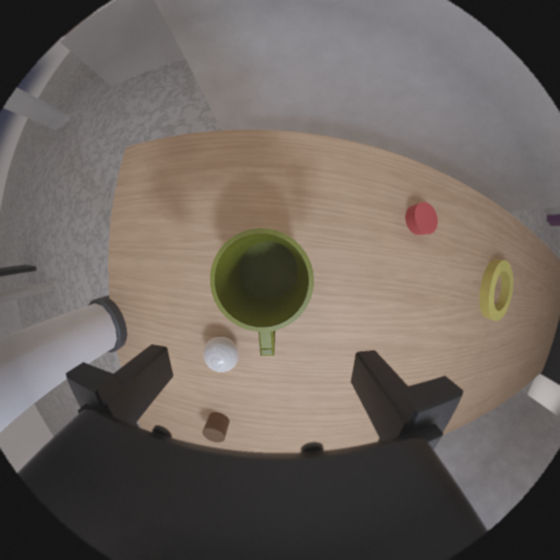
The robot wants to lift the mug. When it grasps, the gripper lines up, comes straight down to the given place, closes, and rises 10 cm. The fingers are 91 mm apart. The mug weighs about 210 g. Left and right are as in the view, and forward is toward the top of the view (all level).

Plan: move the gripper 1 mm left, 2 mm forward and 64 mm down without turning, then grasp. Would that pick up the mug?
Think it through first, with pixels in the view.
Open fingertips: (209, 319) and (324, 321)
Their height above the table: 84 mm
Way in: clear.
The fingers overlap it by 11 mm from their tips.
They meet a corner or a slope.
That's too steep for friction to hold.
Answer: No
